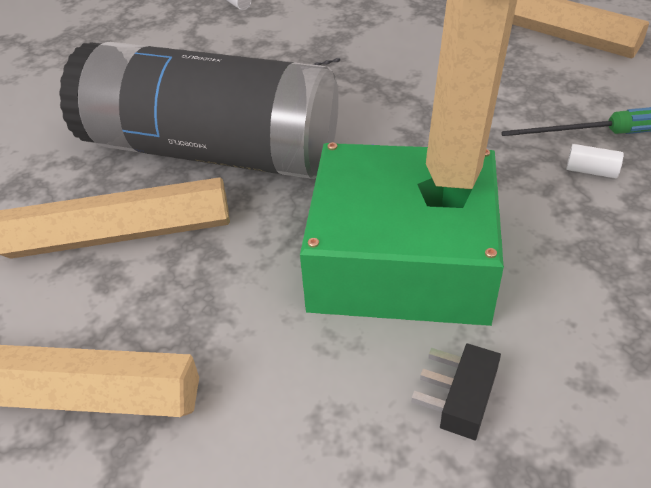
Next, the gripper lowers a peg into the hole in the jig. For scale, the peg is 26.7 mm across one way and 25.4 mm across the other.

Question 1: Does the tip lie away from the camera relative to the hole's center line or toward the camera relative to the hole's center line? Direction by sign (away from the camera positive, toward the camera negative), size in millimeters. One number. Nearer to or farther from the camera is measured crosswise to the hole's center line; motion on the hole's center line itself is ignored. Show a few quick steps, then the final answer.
Tip at (453, 173), hole at (445, 191)
Gap along the axis ≈ 9.1 mm
Pushed straight in, it lands at (451, 188)
Its miss has a component of 3.6 px away from the camera
Scale that way ≈ 1.35 px/mm
Offset = 3.6 / 1.35 = 2.7 mm
So: 2.7
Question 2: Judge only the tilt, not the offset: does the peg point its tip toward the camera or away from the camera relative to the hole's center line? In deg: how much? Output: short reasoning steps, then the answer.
Tip at (453, 173)
50 mm back along its center line: (469, 81)
If it were straight, that would be at (464, 80)
The difference has a component of 0.3 px toward the camera
At about 1.29 px/mm, that's 0.3 / 1.29 = 0.2 mm
Its top leans asin(0.2 / 50) = 0° that way
So: 0 degrees
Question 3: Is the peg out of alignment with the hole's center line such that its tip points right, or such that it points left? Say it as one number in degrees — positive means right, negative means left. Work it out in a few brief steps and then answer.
Tip at (453, 173)
50 mm back along its center line: (469, 81)
If it were straight, that would be at (464, 80)
The difference has a component of 5.1 px right
At about 2.43 px/mm, that's 5.1 / 2.43 = 2.1 mm
Its top leans asin(2.1 / 50) = 2° that way, so its tip points left
So: -2
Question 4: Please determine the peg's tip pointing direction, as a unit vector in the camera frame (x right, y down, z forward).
[0.01, 0.70, 0.72]
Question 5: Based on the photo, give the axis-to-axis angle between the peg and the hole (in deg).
2
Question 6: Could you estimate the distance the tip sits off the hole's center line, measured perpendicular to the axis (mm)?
4.1
